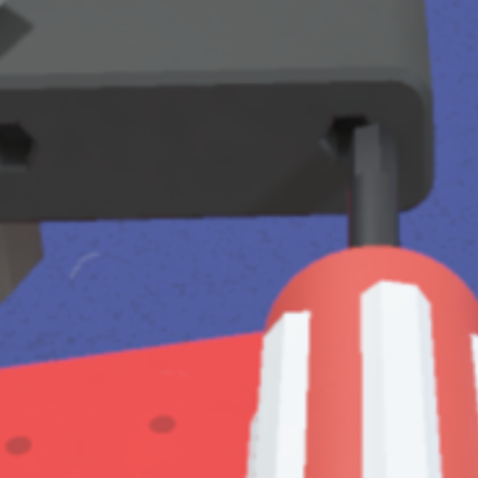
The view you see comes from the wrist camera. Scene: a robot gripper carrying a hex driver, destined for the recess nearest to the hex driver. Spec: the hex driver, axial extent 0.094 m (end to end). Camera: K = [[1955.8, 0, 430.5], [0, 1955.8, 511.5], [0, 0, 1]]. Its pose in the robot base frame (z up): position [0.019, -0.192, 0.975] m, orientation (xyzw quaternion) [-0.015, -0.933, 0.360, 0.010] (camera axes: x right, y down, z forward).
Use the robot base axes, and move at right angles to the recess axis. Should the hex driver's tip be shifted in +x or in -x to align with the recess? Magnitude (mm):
+x, 2.0 mm

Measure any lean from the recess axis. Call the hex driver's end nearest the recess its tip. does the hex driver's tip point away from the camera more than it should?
yes

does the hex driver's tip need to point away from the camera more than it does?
no

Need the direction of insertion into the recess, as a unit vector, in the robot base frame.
[0.00, -0.98, -0.19]

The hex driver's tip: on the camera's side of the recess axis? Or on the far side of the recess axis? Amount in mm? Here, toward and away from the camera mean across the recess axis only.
Camera's side, 0.2 mm

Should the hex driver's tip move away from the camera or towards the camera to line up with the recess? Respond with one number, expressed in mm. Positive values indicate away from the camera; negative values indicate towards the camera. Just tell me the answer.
0.2

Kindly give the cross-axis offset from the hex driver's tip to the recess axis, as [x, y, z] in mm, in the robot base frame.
[2.0, 0.0, -0.2]

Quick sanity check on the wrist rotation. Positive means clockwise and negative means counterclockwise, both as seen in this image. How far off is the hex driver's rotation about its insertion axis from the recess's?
-12°

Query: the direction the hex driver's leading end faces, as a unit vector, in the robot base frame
[0.00, -0.97, -0.22]

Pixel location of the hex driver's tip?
(371, 144)

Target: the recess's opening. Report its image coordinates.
(349, 139)

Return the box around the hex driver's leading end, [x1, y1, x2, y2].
[349, 123, 394, 164]

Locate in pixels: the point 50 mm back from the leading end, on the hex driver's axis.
(378, 449)

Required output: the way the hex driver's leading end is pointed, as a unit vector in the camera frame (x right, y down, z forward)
[-0.03, -0.57, 0.82]

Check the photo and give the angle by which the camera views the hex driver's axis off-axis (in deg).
24 degrees

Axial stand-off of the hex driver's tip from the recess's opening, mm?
1.3 mm

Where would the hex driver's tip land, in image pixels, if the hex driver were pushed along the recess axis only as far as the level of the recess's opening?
(371, 137)
